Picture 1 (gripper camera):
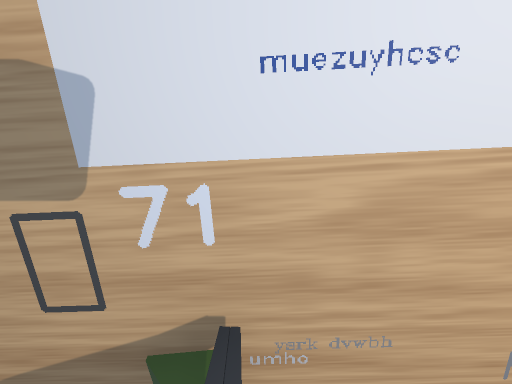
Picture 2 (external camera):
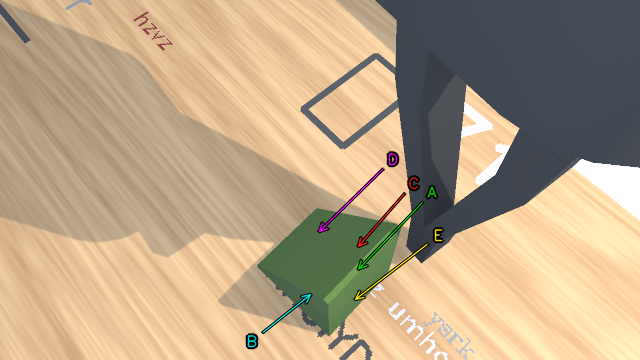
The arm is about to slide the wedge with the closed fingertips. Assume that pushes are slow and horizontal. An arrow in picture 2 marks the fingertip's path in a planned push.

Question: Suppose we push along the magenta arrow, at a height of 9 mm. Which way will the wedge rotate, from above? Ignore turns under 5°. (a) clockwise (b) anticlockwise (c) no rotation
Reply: b
